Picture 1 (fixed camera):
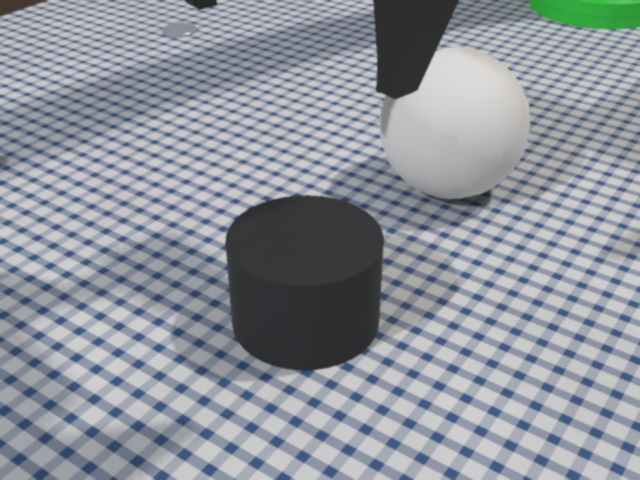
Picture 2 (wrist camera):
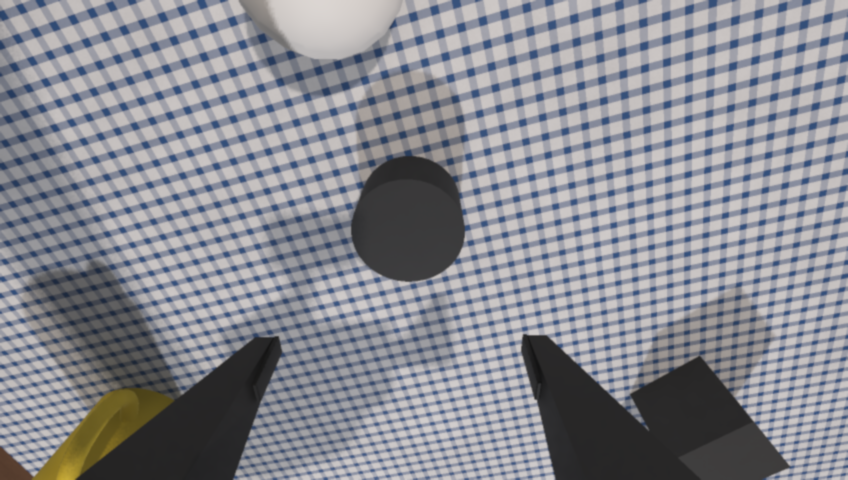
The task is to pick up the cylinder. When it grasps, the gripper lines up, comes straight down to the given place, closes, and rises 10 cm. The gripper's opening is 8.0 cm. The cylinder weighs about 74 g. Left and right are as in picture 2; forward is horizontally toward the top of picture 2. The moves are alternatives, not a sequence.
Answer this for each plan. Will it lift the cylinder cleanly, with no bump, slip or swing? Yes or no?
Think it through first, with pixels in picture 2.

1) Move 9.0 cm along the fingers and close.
Open fingertips: (333, 226) and (487, 225)
Their height above the table: 1.6 cm
Way in: clear.
The fingers overlap it by 2.0 cm from their tips.
Width at the pads: 5.2 cm
Once gripped, the pads press on it about 5° from head-on.
Weight: about 74 g
Center of mass: (409, 217), 0.6 cm horizontally from the middle of where it's gripped
The pads can hold that.
Answer: Yes

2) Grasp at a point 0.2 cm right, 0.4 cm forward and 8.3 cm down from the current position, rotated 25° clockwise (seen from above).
Open fingertips: (338, 192) and (485, 253)
Their height above the table: 2.4 cm
Way in: clear.
The fingers overlap it by 1.3 cm from their tips.
Width at the pads: 5.3 cm
Once gripped, the pads press on it head-on.
Weight: about 74 g
Center of mass: (409, 217), 0.1 cm horizontally from the middle of where it's gripped
The pads can hold that.
Answer: Yes

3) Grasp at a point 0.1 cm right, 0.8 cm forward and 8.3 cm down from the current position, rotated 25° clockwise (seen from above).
Open fingertips: (335, 185) and (483, 247)
Their height above the table: 2.3 cm
Way in: clear.
The fingers overlap it by 1.3 cm from their tips.
Width at the pads: 5.3 cm
Once gripped, the pads press on it head-on.
Weight: about 74 g
Center of mass: (409, 217), 0.3 cm horizontally from the middle of where it's gripped
The pads can hold that.
Answer: Yes

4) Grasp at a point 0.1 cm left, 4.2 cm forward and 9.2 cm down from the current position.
Open fingertips: (324, 145) and (491, 142)
Their height above the table: 1.4 cm
Way in: clear.
Between the pads: nothing. They close 0.6 cm to the side of it.
Answer: No

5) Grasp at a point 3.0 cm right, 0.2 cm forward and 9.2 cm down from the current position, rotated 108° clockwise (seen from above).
Open fingertips: (443, 283) and (495, 149)
Their height above the table: 1.4 cm
Way in: clear.
The fingers overlap it by 2.2 cm from their tips.
They only catch its edge, so the first finger pushes it aside.
Answer: No

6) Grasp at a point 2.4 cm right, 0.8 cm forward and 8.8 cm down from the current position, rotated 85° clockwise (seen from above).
Open fingertips: (452, 133) and (461, 279)
Their height above the table: 1.8 cm
Way in: clear.
The fingers overlap it by 1.8 cm from their tips.
They meet a corner or a slope.
That's too steep for friction to hold.
Answer: No
